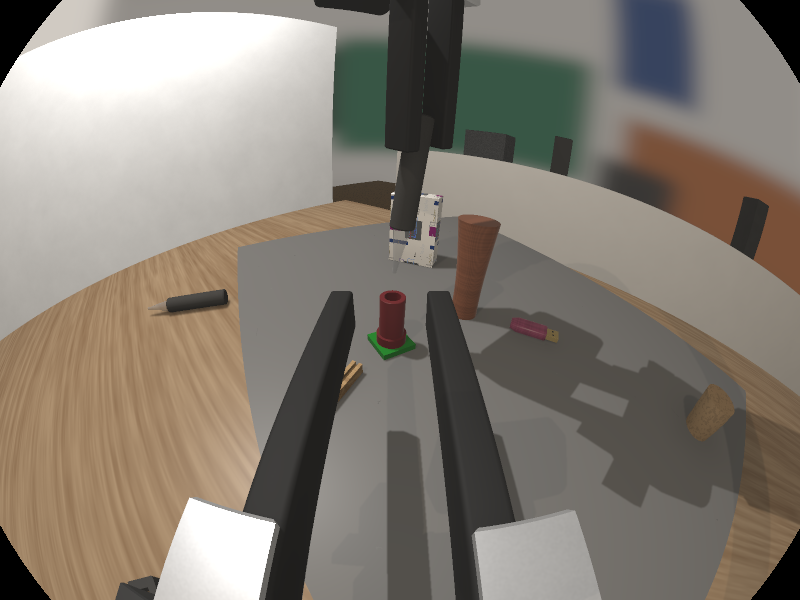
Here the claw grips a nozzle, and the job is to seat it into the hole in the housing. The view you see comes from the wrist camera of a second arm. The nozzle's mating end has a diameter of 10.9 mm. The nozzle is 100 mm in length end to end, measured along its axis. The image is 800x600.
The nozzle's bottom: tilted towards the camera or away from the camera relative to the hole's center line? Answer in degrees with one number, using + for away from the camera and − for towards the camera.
-5.2

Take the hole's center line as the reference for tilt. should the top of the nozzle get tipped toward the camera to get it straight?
yes

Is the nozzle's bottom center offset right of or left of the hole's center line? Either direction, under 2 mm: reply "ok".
ok

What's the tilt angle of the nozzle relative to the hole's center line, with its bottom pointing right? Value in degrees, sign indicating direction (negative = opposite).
-6.4

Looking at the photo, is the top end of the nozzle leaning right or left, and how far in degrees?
Right, 6.4°
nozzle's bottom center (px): (394, 272)
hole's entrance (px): (392, 296)
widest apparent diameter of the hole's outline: 17 px
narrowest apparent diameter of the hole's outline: 9 px
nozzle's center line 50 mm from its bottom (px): (407, 196)
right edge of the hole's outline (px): (401, 296)
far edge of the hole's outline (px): (393, 292)
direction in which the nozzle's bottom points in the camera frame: [-0.16, 0.88, 0.46]
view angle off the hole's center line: 59.1°
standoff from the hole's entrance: 18.7 mm
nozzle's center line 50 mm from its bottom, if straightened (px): (397, 196)
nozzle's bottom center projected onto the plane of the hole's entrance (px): (393, 297)
